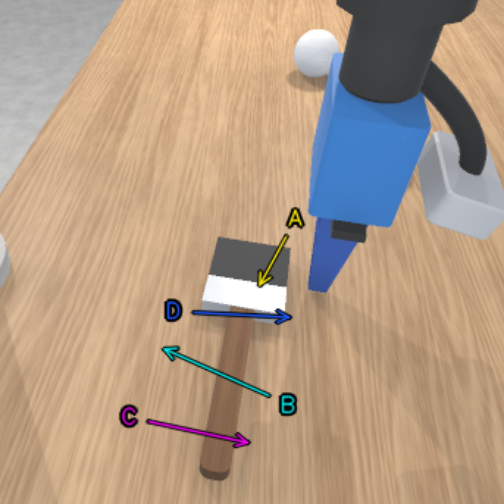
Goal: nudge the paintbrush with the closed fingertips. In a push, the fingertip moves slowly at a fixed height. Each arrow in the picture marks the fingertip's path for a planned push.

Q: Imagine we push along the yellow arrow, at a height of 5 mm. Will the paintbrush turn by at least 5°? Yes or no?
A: No
